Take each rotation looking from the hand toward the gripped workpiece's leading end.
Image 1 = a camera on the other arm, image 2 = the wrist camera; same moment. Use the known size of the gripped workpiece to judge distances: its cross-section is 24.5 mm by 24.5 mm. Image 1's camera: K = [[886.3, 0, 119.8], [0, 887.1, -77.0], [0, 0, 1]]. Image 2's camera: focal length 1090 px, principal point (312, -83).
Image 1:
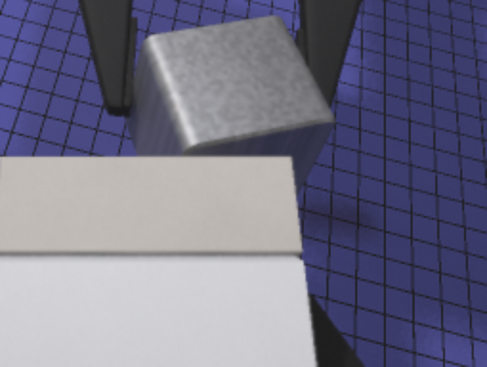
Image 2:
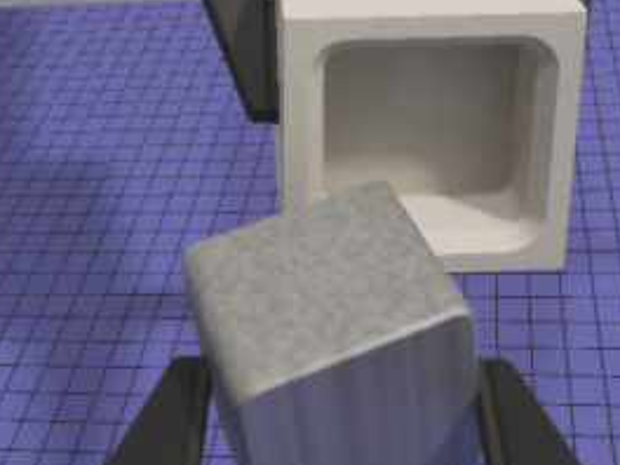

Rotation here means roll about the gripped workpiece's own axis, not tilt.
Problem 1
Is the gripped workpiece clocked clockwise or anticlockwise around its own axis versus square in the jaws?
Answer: Anticlockwise
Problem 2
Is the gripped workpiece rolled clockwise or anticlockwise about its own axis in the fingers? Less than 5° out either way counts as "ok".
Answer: Anticlockwise
